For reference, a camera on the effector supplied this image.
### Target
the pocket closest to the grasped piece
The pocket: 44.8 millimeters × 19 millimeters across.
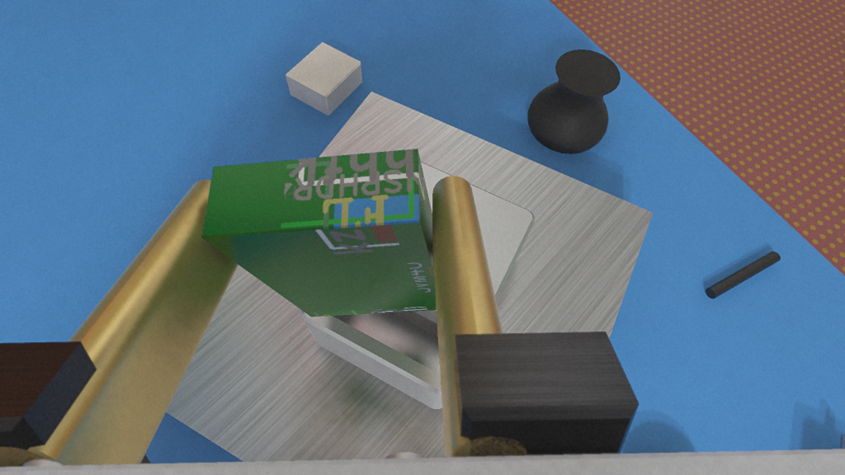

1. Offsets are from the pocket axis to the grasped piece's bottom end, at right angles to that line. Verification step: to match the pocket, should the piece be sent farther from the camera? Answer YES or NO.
NO
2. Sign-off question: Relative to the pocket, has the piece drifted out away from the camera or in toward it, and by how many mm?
Out away from the camera, 2.4 mm
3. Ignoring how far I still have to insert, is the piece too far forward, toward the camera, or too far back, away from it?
It's too far back.
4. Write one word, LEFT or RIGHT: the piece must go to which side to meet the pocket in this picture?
RIGHT
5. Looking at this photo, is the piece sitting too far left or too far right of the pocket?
It's sitting too far left.
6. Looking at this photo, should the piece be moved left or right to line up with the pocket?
It should be moved right.
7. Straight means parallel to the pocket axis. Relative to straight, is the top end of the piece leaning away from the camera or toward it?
It leans 4 degrees toward the camera.
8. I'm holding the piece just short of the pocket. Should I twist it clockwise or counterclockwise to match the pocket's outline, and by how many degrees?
Clockwise, 29 degrees.
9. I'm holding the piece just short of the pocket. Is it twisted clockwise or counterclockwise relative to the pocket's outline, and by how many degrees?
Counterclockwise, 29 degrees.
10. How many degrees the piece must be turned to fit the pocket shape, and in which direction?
29° clockwise
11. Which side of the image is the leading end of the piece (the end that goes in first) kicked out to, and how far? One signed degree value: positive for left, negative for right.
-9°
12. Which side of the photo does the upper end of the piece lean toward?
The left.
